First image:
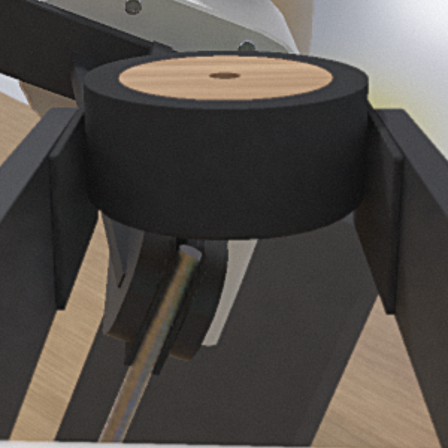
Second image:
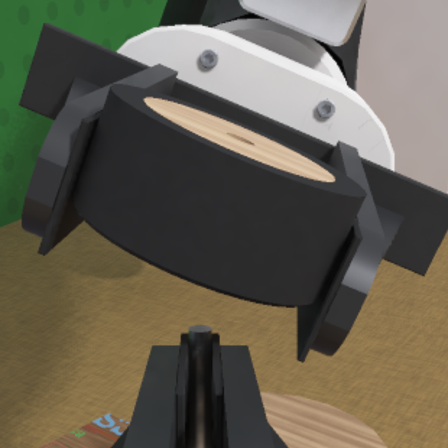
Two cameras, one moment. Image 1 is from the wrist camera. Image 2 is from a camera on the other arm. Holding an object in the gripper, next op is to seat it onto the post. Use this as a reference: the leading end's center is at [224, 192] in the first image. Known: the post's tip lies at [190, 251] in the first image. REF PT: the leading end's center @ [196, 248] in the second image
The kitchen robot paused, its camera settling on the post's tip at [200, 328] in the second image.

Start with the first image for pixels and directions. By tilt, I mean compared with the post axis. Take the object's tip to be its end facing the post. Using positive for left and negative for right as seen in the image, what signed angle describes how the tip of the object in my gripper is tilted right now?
-22°
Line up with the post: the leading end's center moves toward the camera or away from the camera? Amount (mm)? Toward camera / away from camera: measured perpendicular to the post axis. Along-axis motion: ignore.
3.5 mm away
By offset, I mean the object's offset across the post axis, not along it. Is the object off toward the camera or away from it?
toward
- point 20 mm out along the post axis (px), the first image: [236, 143]
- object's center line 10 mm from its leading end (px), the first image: [224, 131]
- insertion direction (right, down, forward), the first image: [-0.36, 0.89, 0.28]
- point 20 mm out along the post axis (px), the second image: [199, 208]
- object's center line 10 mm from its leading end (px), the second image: [219, 191]
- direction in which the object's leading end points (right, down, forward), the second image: [-0.37, 0.85, 0.38]
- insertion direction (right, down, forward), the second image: [0.00, 0.93, 0.37]
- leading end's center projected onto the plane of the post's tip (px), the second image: [196, 322]
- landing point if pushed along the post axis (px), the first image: [195, 261]
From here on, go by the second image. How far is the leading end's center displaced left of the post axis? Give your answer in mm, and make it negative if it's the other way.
0.5
